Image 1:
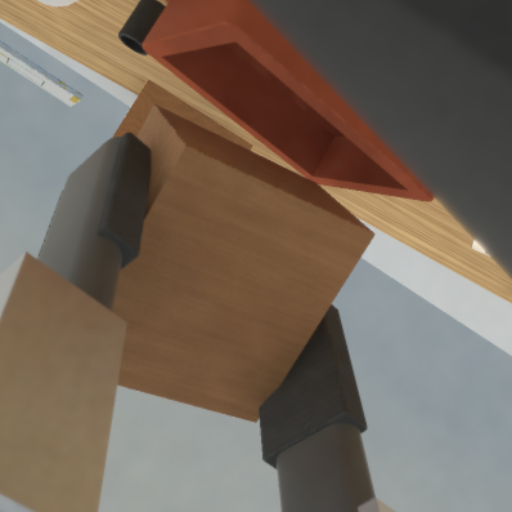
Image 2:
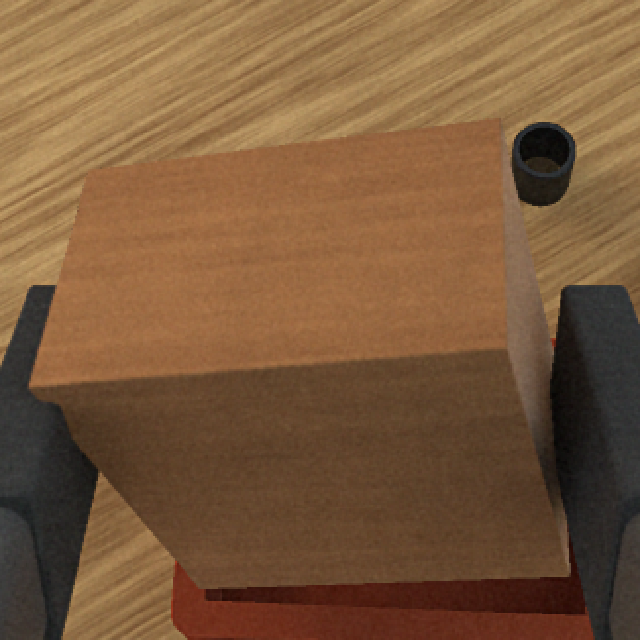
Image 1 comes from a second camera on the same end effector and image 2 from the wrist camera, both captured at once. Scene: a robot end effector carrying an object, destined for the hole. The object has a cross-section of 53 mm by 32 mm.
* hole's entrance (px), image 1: (281, 121)
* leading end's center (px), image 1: (262, 167)
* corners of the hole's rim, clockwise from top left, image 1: (161, 56), (235, 41), (408, 190), (312, 176)
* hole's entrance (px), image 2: (394, 482)
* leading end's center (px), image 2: (383, 477)
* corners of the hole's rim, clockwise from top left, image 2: (222, 363), (577, 369), (586, 615), (204, 600)
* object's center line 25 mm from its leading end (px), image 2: (341, 391)
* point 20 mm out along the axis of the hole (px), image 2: (387, 464)
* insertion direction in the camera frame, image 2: [0.10, 0.37, 0.92]
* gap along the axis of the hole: 12.5 mm
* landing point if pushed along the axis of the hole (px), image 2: (387, 488)
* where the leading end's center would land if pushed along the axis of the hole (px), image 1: (286, 124)

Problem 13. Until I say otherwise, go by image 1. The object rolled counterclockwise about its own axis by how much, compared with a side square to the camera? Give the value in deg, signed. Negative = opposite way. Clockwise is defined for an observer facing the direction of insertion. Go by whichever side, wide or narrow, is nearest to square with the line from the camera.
-28.9

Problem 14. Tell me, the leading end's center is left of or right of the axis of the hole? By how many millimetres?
1.4 mm right

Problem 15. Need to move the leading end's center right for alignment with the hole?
no

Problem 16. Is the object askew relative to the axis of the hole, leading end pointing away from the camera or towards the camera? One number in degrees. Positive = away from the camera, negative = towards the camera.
-21.9

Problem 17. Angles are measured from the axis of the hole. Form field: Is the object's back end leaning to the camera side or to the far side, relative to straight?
The back end leans 21.9° to the far side.

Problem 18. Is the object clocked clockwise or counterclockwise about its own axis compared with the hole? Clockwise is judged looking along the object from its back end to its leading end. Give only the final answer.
counterclockwise

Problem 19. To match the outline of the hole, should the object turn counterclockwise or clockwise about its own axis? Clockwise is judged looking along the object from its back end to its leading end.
clockwise

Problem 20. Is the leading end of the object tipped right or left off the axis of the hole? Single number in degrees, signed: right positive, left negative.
0.7

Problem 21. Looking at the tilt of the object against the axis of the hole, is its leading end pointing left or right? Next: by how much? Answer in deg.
0.7° right
